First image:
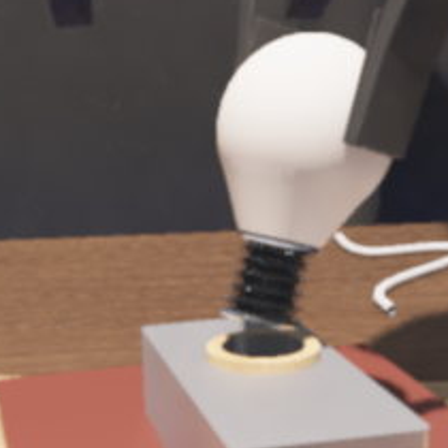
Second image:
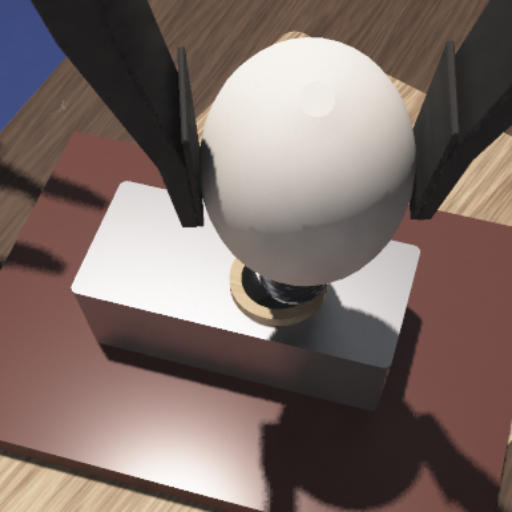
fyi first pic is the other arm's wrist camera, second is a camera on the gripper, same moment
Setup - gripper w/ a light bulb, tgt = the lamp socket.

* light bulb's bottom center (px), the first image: (259, 322)
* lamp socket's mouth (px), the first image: (263, 345)
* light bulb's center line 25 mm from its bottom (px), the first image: (278, 241)
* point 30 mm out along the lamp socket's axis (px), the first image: (264, 248)
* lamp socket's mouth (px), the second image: (278, 277)
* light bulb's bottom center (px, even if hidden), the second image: (293, 269)
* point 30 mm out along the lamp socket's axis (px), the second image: (278, 210)
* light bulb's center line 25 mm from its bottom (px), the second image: (298, 234)
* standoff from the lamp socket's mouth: 6 mm
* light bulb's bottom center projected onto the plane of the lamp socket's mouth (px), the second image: (292, 281)
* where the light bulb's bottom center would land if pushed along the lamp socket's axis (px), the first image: (258, 340)
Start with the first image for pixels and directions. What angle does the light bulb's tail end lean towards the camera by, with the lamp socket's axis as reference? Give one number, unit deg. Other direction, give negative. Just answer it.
-12
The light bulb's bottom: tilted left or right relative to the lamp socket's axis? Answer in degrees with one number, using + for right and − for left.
-13
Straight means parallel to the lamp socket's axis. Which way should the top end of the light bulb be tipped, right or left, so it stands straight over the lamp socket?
It should be tipped left.
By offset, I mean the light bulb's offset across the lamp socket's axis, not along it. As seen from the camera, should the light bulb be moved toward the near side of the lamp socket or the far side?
near
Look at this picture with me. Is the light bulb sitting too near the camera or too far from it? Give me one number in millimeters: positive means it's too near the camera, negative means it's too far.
-5 mm
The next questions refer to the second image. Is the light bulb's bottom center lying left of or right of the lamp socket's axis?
right
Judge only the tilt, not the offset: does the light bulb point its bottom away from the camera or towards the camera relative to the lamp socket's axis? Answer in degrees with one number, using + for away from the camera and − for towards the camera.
+17
